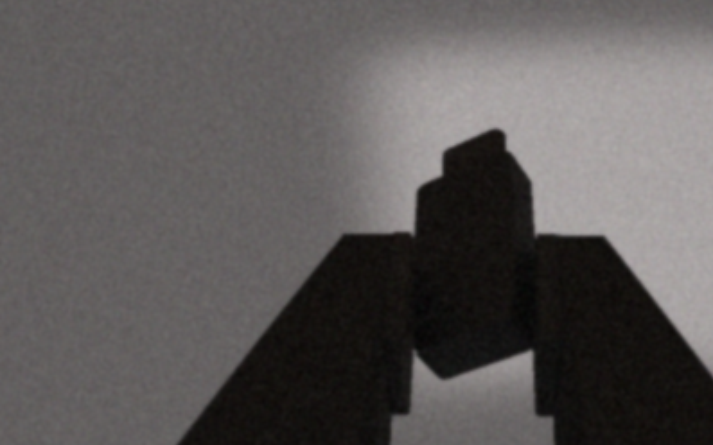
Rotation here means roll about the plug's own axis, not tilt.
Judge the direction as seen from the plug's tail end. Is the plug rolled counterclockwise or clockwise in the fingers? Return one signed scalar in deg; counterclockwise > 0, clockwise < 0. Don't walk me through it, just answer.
30
